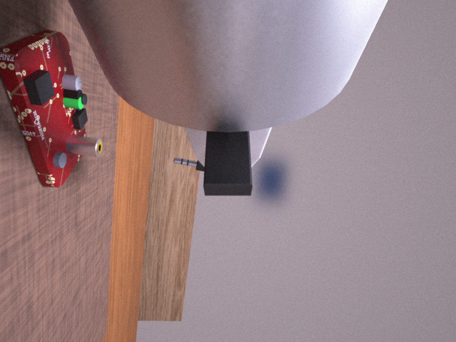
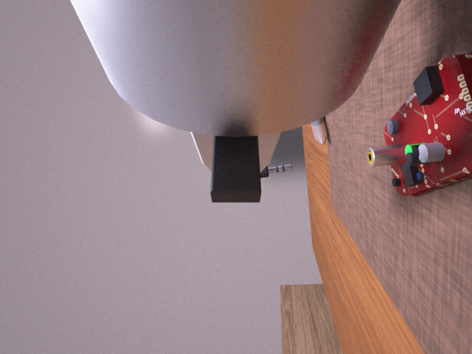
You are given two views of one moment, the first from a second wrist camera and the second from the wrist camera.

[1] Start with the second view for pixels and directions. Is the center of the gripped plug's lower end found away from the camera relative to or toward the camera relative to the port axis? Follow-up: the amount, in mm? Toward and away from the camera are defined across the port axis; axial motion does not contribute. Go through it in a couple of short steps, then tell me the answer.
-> The second view: leading end at x=292, y=167, port at x=370, y=157
The first view: leading end at x=173, y=160, port at x=99, y=147
Let g be the gap along the axis, d the offset away from the second view's camera, and s the offset downward in the second view
s ≈ 0.6 mm
In the second view it looks 39.2 mm out along the axis: 0.95 g + 0.31 d = 39.2
In the first view it looks 2.0 mm across the axis (down is positive): 0.93 d - 0.37 s = 2.0
Solving: g = 40.5 mm, d = 2.4 mm
So: 2.4 mm away
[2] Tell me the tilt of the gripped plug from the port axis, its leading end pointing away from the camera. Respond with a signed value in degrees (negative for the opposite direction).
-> -5
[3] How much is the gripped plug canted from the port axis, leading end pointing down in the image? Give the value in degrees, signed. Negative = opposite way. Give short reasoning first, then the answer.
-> Leading end at x=292, y=167
10 mm back along its center line: x=274, y=169
If it were straight, that would be at x=274, y=169
The difference has a component of 0.8 px down in the image
At about 1.75 px/mm, that's 0.8 / 1.75 = 0.5 mm
Its back end leans asin(0.5 / 10) = 3° that way, so its leading end points up in the image
So: -3
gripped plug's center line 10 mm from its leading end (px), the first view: x=190, y=163
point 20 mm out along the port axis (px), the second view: x=330, y=161
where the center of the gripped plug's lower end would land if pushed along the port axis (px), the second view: x=368, y=158
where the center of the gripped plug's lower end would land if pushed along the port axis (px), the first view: x=100, y=151
